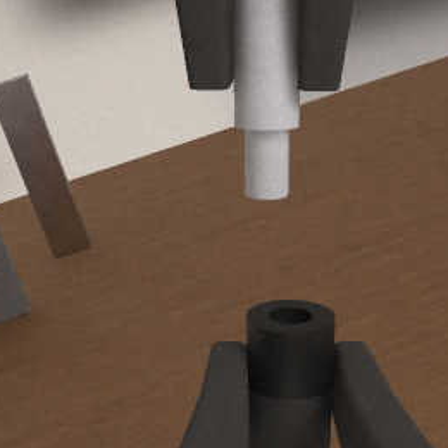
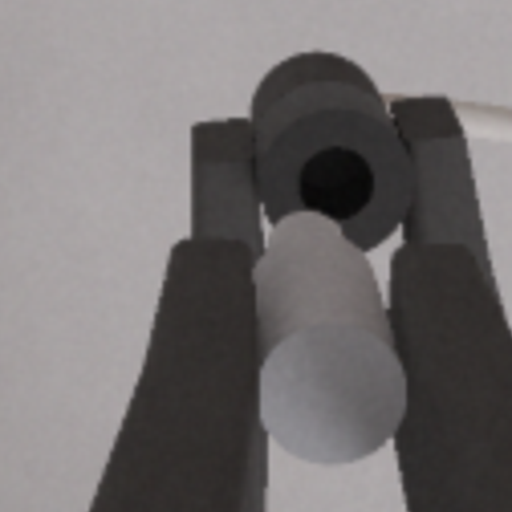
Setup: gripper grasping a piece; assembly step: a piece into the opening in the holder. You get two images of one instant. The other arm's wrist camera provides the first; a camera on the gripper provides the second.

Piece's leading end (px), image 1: (266, 195)
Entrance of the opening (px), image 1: (290, 315)
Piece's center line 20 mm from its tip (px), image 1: (266, 84)
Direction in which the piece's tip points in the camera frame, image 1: [0.02, 0.95, 0.30]
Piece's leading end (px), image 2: (305, 249)
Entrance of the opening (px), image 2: (336, 184)
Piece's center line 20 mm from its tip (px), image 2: (318, 322)
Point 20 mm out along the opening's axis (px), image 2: (352, 240)
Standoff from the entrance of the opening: 23.6 mm
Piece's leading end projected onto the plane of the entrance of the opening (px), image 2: (291, 182)
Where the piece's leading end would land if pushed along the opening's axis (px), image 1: (265, 314)

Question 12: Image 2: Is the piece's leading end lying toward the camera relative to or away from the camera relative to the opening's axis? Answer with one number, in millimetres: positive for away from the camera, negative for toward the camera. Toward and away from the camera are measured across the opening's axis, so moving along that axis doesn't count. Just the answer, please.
-1.4

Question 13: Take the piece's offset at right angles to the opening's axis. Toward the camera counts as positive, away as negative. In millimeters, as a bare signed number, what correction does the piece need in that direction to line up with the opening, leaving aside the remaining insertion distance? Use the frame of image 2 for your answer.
-1.4

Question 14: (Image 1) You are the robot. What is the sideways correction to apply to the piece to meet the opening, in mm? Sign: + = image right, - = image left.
+4.9 mm

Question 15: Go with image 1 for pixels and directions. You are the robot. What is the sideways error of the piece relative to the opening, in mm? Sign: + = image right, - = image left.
-4.9 mm
